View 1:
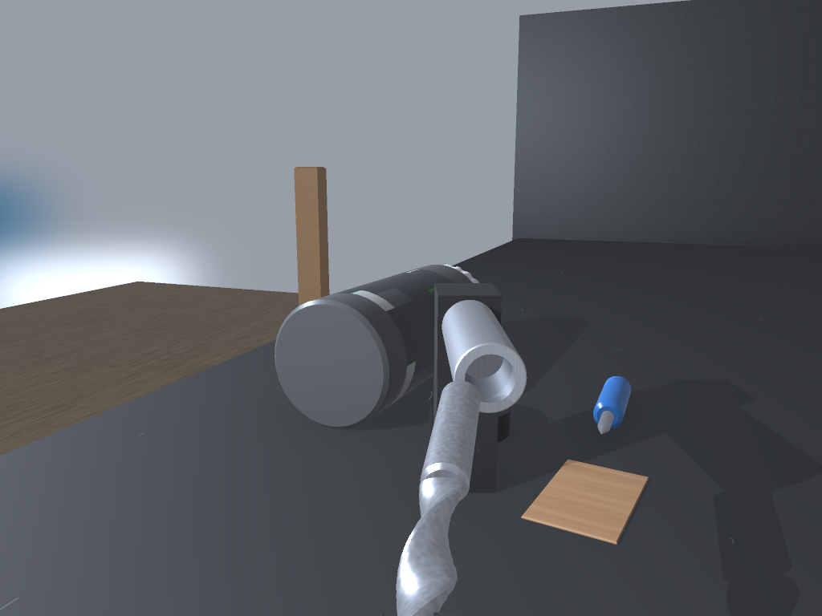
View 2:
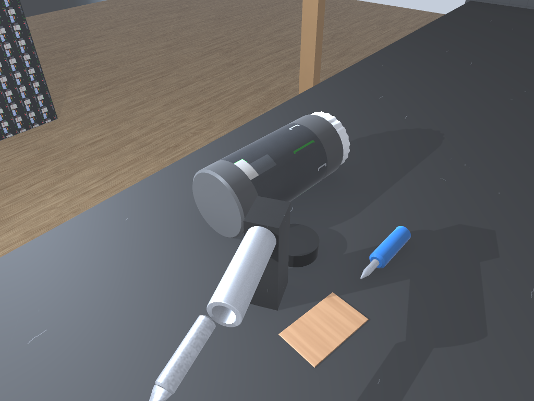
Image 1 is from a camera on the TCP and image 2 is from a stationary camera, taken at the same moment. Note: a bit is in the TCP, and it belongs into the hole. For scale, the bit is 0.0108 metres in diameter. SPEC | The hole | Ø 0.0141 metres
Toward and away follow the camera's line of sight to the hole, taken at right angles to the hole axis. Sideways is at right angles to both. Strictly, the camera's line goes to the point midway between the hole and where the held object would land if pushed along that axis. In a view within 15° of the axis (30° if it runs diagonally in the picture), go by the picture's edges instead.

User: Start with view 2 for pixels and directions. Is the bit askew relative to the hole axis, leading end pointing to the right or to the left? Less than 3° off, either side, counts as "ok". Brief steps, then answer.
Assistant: Leading end at (208, 320)
30 mm back along its center line: (176, 369)
If it were straight, that would be at (183, 368)
The difference has a component of 6.0 px to the left
At about 2.03 px/mm, that's 6.0 / 2.03 = 3.0 mm
Its back end leans asin(3.0 / 30) = 6° that way, so its leading end points to the right
Answer: Right

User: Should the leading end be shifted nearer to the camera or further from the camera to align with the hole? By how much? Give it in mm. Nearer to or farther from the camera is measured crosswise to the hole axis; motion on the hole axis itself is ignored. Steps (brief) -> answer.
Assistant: View 2: leading end at (208, 320), hole at (223, 314)
View 1: leading end at (461, 396), hole at (490, 378)
Let g be the gap along the axis, d the offset away from view 2's camera, and s the offset to the right in view 2
s ≈ -6.3 mm
In view 2 it looks 6.1 mm out along the axis: 0.83 g + 0.56 d + 0.01 s = 6.1
In view 1 it looks -9.1 mm across the axis (right is positive): -0.68 d + 0.73 s = -9.1
Solving: g = 3.0 mm, d = 6.6 mm
Answer: Nearer, 6.6 mm

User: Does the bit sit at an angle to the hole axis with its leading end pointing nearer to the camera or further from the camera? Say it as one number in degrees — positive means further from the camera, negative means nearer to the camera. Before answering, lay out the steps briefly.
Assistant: Leading end at (208, 320)
30 mm back along its center line: (176, 369)
If it were straight, that would be at (183, 368)
The difference has a component of 6.1 px further from the camera
At about 0.97 px/mm, that's 6.1 / 0.97 = 6.3 mm
Its back end leans asin(6.3 / 30) = 12° that way, so its leading end points nearer to the camera
Answer: -12
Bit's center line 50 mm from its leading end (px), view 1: (438, 514)
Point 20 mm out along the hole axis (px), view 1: (500, 403)
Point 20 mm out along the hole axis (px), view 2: (208, 345)
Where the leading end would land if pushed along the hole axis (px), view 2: (210, 315)
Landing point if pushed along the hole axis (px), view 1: (460, 392)

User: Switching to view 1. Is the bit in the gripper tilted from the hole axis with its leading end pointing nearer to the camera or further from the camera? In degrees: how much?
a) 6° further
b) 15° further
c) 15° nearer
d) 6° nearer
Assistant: d
